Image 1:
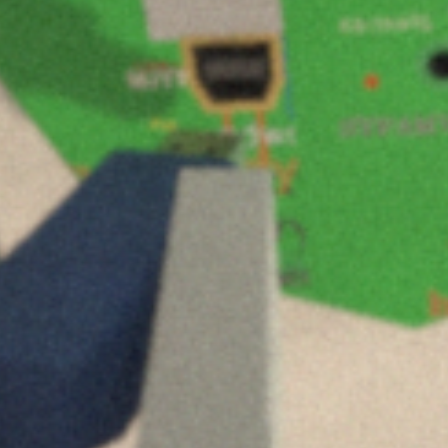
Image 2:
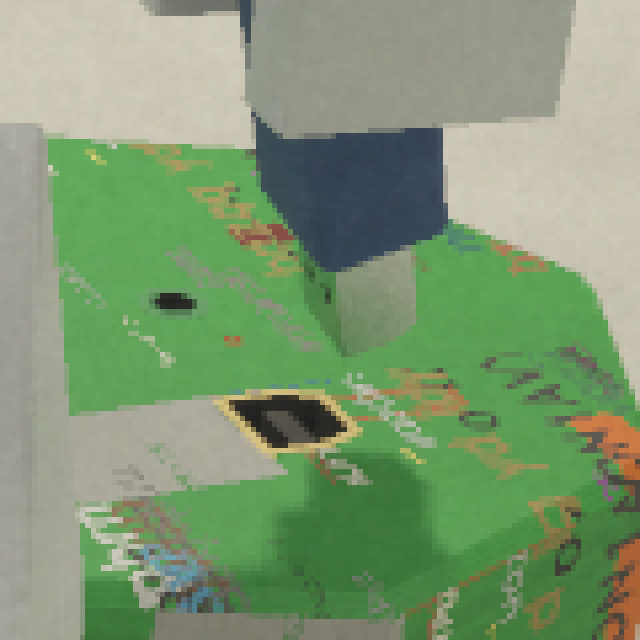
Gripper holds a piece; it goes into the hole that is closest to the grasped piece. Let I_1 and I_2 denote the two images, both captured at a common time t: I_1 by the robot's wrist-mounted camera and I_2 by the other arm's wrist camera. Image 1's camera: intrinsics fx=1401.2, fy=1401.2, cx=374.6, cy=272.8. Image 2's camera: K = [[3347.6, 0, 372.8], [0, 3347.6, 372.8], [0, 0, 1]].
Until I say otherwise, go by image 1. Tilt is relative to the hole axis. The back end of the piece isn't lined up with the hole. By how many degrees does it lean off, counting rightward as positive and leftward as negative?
-13°

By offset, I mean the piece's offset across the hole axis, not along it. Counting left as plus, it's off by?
1.2 mm

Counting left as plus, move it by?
-1.2 mm

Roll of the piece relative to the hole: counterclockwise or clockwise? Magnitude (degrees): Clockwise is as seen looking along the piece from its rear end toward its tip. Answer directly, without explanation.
3° clockwise

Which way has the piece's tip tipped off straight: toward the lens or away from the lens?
Away from the lens, by 15°.

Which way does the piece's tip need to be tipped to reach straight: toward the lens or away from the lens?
Toward the lens, by 15°.

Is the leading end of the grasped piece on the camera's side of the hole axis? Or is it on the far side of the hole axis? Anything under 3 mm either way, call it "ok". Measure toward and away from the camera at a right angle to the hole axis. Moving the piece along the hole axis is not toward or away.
Far side

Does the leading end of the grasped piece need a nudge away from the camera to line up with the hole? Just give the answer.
No
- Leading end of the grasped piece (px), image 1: (211, 162)
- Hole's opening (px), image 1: (234, 73)
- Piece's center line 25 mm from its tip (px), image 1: (131, 259)
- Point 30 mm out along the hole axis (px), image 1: (211, 254)
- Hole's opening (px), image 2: (291, 419)
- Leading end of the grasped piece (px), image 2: (364, 318)
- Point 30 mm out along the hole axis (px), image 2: (328, 89)
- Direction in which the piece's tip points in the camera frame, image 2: [0.07, 0.73, 0.68]
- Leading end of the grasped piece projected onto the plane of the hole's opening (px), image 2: (350, 424)
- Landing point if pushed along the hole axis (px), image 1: (218, 107)
